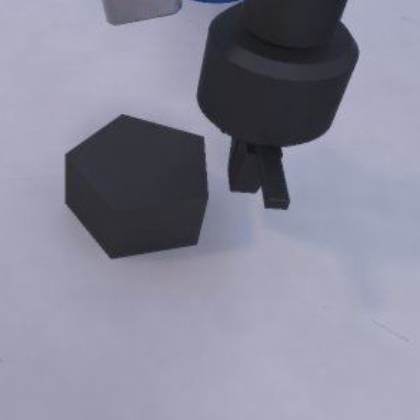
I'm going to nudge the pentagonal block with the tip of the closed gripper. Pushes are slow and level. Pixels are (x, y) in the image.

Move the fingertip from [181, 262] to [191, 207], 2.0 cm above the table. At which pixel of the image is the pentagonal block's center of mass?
[139, 185]

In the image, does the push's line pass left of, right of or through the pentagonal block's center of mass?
Right of it

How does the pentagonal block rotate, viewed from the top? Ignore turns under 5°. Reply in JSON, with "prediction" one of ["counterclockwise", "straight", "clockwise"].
{"prediction": "counterclockwise"}
